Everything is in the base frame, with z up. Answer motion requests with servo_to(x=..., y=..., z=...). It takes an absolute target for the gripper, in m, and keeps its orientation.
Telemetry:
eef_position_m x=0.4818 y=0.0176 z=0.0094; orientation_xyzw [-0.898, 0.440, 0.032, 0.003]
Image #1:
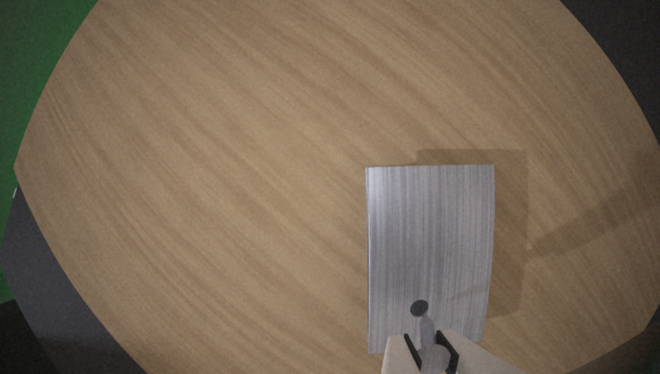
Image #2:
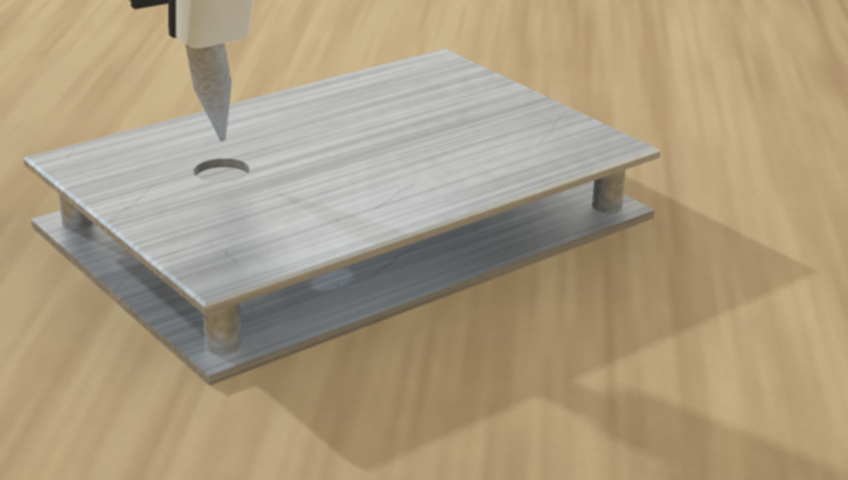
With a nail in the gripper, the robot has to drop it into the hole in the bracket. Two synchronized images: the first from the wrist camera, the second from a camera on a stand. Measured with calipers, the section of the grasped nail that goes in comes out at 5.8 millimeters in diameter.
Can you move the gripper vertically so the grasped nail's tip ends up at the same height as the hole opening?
servo_to(x=0.4818, y=0.0176, z=0.0041)
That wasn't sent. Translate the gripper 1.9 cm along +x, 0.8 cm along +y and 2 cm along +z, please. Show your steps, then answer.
Now at x=0.4818 y=0.0176 z=0.0094
Move by x=0.0190 y=0.0080 z=0.0200
x: 0.4818 + 0.0190 = 0.5008
y: 0.0176 + 0.0080 = 0.0256
z: 0.0094 + 0.0200 = 0.0294
Final answer: servo_to(x=0.5008, y=0.0256, z=0.0294)
